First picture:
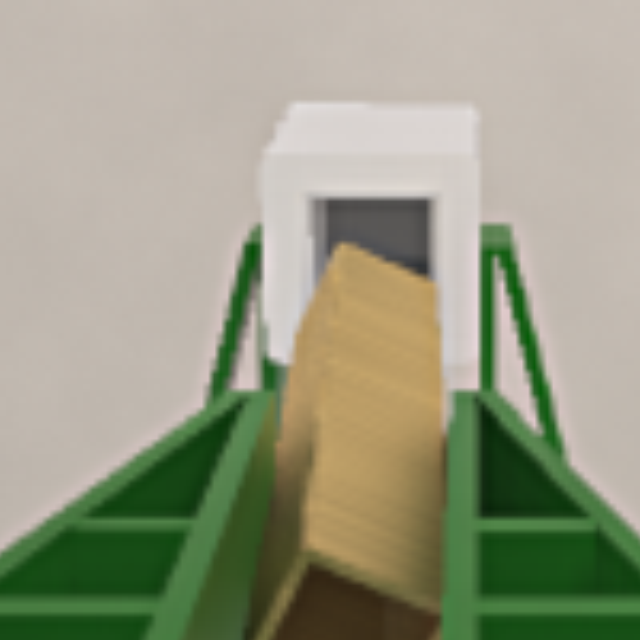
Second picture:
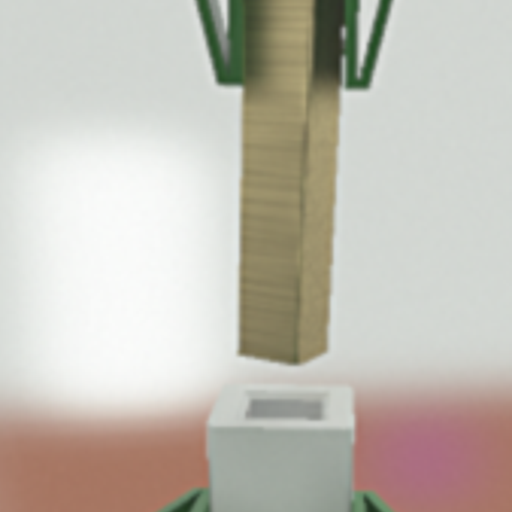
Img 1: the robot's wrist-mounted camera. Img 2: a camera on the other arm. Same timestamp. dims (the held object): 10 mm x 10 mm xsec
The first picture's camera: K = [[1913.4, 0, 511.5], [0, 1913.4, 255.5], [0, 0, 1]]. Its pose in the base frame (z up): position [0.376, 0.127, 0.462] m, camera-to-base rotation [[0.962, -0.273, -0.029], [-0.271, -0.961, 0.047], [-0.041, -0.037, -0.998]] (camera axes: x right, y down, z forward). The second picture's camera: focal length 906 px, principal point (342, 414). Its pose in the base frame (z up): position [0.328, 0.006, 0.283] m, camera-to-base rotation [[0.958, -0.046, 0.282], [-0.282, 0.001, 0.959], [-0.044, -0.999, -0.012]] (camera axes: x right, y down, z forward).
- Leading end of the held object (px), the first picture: (366, 311)
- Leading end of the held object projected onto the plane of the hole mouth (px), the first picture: (371, 284)
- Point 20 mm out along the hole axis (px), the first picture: (359, 325)
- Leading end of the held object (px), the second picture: (283, 353)
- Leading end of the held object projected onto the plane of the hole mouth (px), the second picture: (283, 409)
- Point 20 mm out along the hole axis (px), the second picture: (284, 269)
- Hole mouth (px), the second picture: (284, 404)
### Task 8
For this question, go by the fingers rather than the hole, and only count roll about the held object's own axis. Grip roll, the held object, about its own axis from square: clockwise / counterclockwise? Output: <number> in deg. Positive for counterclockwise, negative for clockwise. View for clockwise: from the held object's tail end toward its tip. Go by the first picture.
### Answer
-26
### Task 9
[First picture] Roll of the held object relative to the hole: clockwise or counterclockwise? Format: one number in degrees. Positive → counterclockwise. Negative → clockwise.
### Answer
-26
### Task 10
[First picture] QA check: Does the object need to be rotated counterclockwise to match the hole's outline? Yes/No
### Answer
Yes
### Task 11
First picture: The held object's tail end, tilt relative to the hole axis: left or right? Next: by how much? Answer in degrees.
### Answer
2° right
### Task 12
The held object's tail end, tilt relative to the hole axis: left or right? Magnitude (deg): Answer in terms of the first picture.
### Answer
2° right
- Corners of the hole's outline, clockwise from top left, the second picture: (250, 392), (323, 393), (321, 417), (242, 416)
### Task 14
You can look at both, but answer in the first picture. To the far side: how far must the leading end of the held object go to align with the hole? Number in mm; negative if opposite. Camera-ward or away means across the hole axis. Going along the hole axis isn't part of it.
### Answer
-2.3
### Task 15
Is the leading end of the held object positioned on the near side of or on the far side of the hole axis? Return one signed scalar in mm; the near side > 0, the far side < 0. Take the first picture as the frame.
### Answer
-2.3
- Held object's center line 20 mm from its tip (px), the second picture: (288, 210)
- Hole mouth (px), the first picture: (371, 260)
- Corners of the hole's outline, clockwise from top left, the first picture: (310, 201), (431, 202), (431, 317), (312, 317)
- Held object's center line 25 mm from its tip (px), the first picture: (360, 409)
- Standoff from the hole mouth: 8.4 mm
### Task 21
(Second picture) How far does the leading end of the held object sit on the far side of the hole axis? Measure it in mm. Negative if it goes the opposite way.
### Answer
-2.4
